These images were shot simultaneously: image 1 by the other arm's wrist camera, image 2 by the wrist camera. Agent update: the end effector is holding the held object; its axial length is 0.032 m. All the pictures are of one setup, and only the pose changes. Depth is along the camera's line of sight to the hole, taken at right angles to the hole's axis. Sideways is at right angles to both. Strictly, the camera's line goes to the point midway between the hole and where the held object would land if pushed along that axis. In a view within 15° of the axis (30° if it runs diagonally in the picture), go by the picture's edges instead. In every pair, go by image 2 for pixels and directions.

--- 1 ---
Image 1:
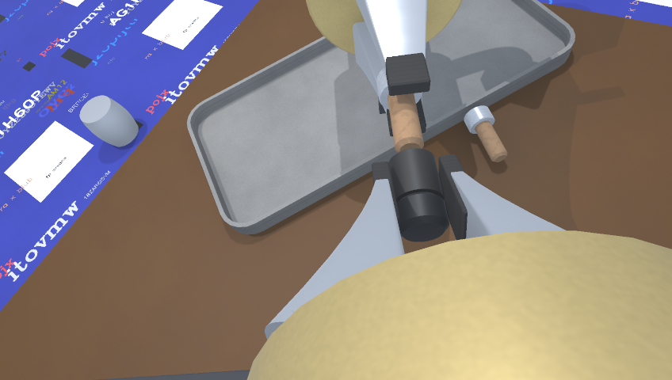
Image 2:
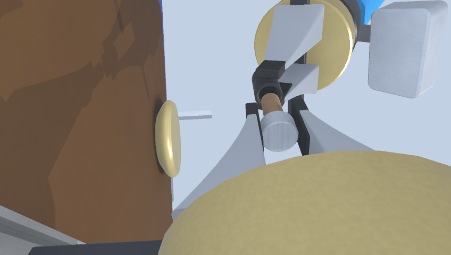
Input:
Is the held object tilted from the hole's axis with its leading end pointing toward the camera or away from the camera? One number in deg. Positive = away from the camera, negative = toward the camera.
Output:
0

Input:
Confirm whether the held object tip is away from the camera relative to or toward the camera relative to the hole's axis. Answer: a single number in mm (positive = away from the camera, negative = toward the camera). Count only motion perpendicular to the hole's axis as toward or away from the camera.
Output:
0

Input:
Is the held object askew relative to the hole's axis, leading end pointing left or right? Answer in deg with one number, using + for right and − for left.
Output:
0

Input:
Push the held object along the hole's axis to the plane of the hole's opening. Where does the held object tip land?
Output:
[268, 95]

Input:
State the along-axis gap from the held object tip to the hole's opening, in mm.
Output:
5 mm

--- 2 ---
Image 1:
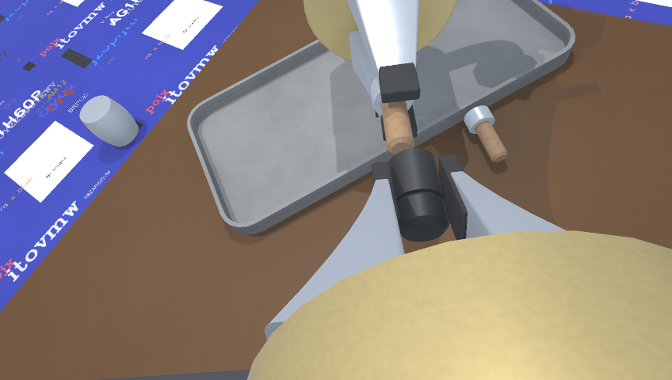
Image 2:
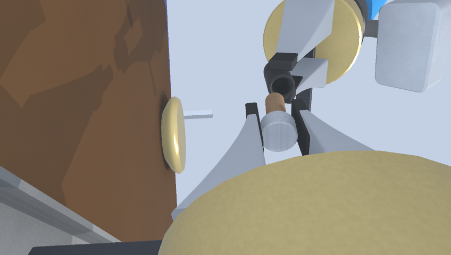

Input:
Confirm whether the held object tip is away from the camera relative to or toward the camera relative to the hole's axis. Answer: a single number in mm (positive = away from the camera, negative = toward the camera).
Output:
0

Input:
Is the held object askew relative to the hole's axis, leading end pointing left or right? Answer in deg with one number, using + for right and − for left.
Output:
5

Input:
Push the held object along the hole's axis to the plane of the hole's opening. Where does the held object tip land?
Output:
[272, 91]

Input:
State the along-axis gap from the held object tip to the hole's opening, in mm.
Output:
9 mm

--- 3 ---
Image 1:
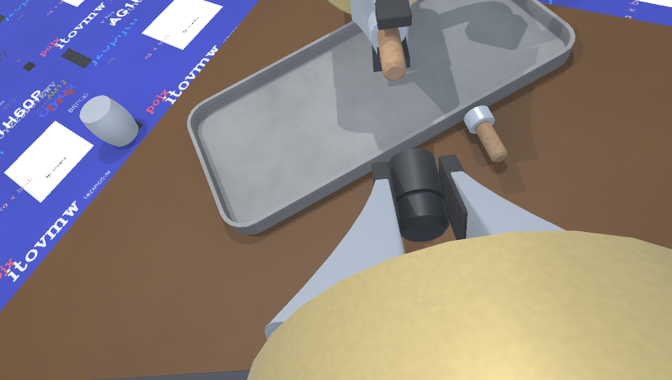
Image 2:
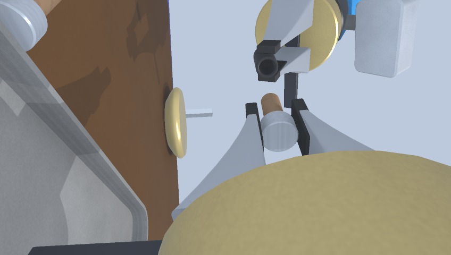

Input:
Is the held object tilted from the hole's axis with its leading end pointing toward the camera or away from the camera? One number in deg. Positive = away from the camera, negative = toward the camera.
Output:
0

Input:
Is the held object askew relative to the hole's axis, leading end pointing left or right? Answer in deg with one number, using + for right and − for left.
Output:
0

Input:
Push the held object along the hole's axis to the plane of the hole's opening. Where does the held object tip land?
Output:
[261, 67]

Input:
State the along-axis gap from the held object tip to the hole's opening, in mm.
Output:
44 mm

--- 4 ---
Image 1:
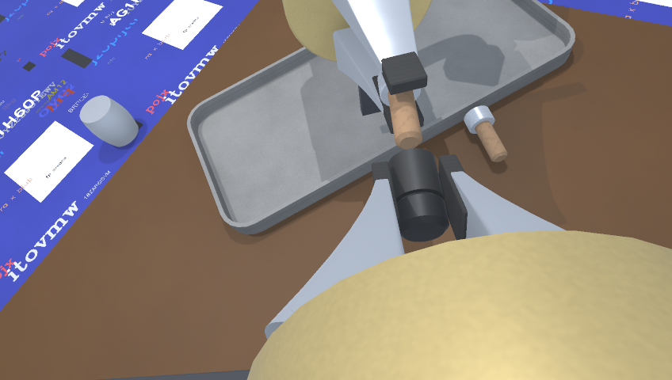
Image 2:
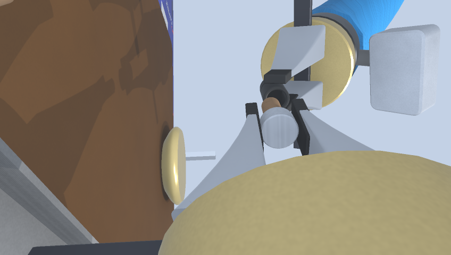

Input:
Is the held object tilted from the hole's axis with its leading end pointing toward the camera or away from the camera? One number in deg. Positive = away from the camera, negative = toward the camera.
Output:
0

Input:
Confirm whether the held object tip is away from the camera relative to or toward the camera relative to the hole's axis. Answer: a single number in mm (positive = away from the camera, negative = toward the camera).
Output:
-2

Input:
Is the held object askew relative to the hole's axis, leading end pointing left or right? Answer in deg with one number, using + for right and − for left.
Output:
0

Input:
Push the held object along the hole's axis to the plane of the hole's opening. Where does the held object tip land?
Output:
[267, 98]

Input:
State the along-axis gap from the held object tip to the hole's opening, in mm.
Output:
11 mm

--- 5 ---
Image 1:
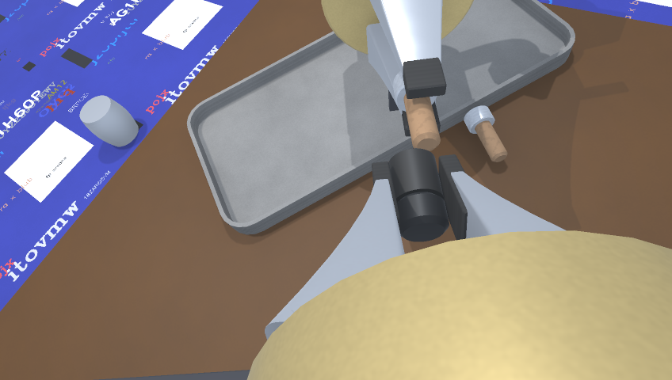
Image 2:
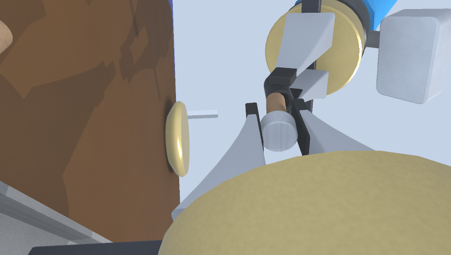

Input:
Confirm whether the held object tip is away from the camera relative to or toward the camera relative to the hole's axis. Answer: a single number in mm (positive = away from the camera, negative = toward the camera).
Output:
-7

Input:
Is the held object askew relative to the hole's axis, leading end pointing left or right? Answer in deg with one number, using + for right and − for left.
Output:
4

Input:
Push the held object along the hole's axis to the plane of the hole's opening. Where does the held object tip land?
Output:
[273, 91]

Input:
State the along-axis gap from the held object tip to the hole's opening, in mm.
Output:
9 mm

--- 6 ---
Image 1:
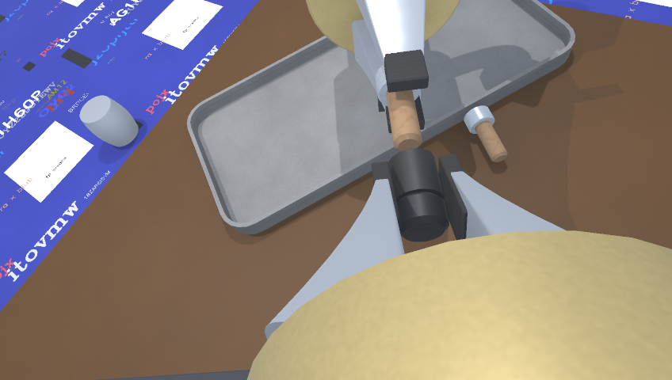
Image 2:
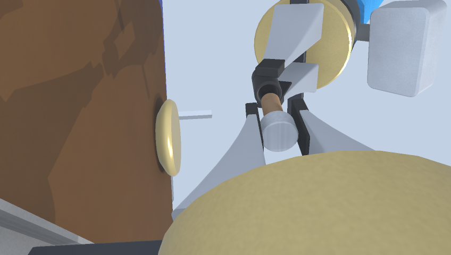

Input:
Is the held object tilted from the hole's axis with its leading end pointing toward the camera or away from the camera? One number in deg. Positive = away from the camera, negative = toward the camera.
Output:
0

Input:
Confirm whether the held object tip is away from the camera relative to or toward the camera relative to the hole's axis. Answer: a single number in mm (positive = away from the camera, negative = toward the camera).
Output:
0

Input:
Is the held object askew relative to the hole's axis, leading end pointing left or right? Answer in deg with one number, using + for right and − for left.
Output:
0

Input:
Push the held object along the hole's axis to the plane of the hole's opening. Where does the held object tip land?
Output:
[268, 94]

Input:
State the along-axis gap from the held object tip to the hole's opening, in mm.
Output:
6 mm
